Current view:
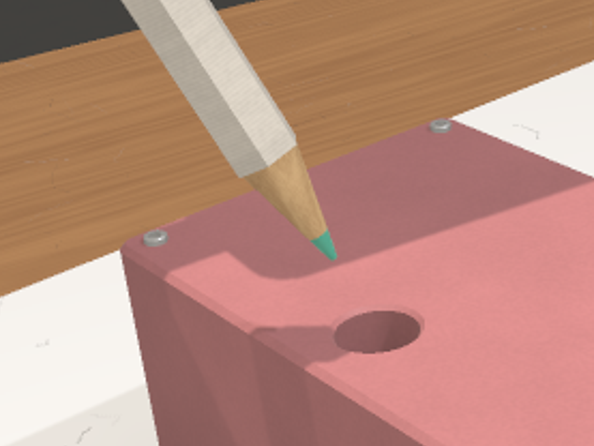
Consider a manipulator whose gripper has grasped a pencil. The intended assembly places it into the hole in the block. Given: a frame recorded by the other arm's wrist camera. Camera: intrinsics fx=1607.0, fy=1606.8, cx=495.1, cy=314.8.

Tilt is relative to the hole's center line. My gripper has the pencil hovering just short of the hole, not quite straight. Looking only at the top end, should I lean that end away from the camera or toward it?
Toward the camera.
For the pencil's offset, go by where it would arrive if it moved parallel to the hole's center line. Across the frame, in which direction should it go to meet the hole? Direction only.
right
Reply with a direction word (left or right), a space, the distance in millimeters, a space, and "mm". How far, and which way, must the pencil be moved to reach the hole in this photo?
right 5.0 mm
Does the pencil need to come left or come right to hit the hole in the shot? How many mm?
Right, 5.0 mm
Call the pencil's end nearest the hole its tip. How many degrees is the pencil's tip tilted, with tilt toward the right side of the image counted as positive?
25°
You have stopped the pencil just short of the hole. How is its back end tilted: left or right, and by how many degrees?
Left, 25°
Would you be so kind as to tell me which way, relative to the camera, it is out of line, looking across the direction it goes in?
Toward the camera
